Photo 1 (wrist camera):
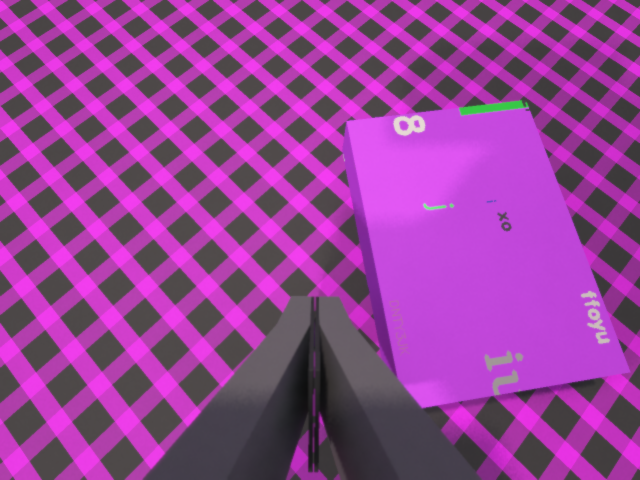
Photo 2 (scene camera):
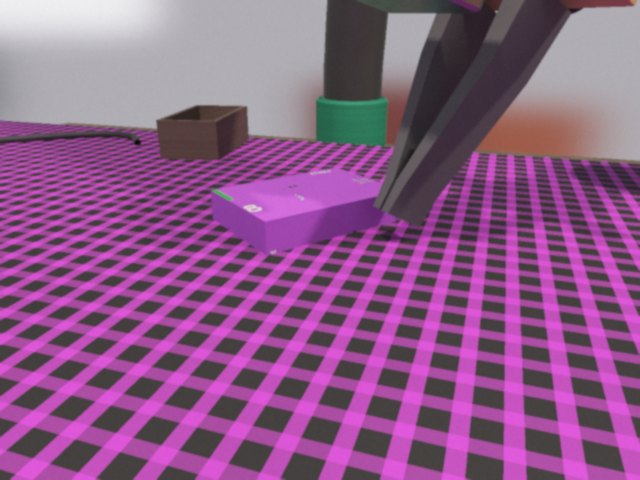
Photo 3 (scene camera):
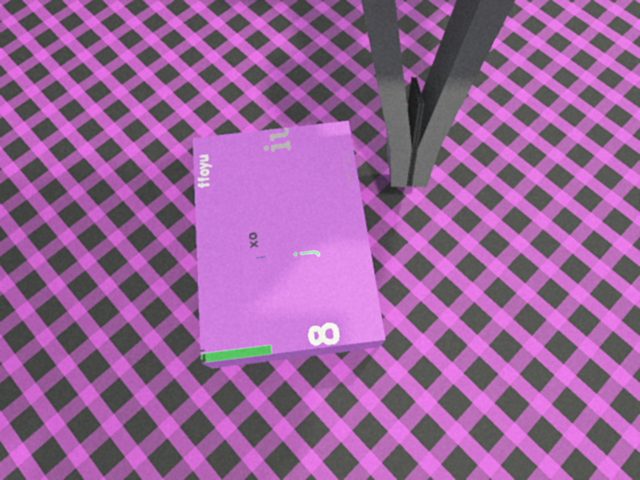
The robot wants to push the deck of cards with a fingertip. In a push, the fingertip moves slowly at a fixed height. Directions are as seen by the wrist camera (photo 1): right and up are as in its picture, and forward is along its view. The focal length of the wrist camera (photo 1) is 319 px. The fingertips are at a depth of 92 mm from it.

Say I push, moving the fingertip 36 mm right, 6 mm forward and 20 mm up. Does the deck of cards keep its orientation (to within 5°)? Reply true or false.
true

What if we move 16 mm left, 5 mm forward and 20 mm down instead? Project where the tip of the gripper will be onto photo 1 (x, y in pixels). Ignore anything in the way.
(263, 393)

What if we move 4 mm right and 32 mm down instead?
(328, 442)
